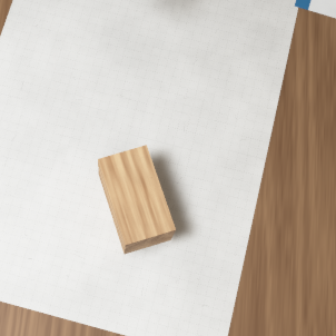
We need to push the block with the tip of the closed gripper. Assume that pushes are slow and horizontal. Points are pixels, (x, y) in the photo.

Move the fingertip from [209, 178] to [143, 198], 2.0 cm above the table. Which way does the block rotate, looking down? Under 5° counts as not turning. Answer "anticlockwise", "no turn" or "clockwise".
no turn
